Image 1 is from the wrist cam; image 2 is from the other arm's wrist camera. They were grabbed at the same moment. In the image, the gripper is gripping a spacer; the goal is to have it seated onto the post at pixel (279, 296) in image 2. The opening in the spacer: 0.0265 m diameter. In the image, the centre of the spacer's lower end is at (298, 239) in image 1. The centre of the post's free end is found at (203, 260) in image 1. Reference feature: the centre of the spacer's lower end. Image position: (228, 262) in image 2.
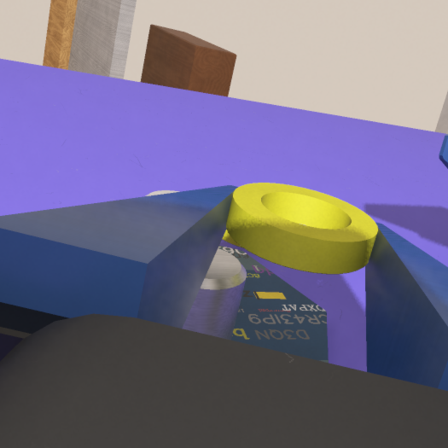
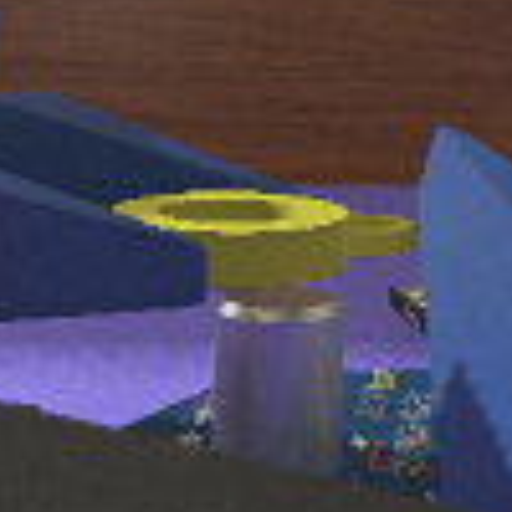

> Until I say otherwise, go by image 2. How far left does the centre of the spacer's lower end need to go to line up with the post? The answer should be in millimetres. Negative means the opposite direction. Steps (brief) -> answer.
Lower end at (228, 262), post at (279, 296)
Gap along the axis ≈ 11.3 mm
Pushed straight on, it lands at (227, 325)
Its miss has a component of 51.0 px left
Scale that way ≈ 5.33 px/mm
Offset = 51.0 / 5.33 = 9.6 mm
Answer: -9.6
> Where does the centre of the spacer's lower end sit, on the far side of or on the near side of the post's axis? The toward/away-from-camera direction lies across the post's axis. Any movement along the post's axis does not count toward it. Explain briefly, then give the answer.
Image 2: lower end at (228, 262), post at (279, 296)
Image 1: lower end at (298, 239), post at (203, 260)
Let g be the gap along the axis, d the offset away from image 2's camera, and s the offset to the right in image 2
s ≈ -9.6 mm
In image 2 it looks 5.8 mm out along the axis: 0.97 g + 0.22 d = 5.8
In image 1 it looks 24.8 mm across the axis (right is positive): -0.9 d - 0.44 s = 24.8
Solving: g = 11.2 mm, d = -22.9 mm
Answer: Near side
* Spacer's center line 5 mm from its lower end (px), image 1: (302, 223)
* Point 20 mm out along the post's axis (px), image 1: (218, 194)
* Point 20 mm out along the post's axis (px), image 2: (281, 195)
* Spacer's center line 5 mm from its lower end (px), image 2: (229, 234)
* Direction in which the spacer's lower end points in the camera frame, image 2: [-0.02, 1.00, 0.02]
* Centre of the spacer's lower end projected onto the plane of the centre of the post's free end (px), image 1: (289, 274)
